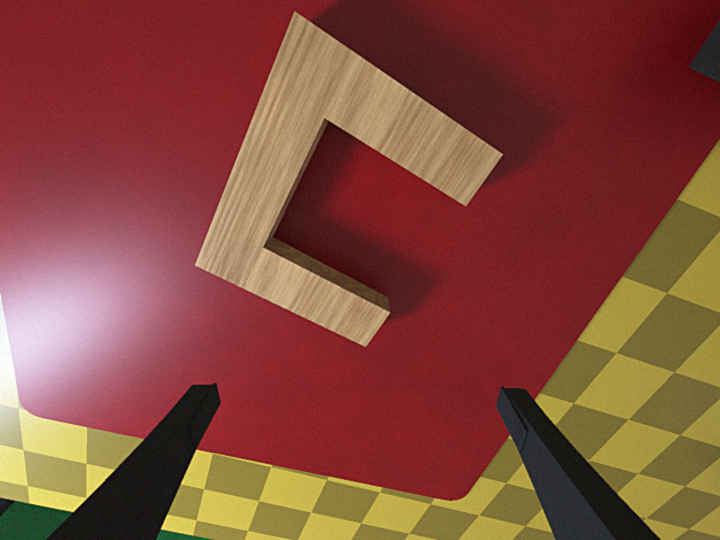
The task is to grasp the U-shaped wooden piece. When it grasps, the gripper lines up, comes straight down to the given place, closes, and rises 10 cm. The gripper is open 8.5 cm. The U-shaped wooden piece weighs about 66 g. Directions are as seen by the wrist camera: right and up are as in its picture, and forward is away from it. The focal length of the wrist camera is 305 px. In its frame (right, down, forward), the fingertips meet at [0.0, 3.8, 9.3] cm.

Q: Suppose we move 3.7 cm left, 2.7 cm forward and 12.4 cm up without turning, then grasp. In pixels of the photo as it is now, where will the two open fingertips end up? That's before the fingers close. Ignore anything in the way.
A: [156, 47] and [373, 50]

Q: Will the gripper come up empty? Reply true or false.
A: true
